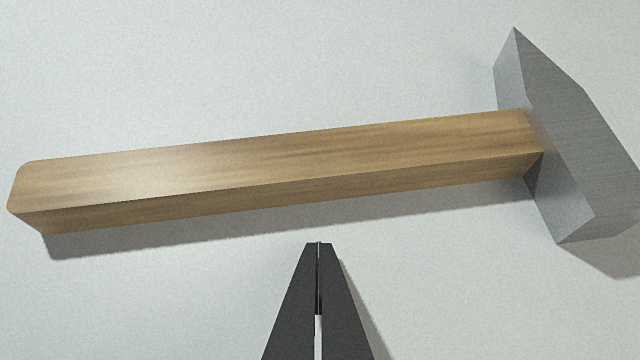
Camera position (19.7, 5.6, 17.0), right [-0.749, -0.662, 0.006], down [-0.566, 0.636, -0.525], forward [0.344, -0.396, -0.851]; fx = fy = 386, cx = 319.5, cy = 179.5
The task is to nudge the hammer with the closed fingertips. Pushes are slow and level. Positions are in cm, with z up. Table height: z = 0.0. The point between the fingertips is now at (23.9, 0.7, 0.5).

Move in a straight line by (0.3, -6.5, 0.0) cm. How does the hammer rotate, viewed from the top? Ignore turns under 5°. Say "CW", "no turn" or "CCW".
CW

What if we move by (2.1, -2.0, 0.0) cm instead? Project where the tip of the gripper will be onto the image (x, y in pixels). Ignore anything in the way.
(314, 192)
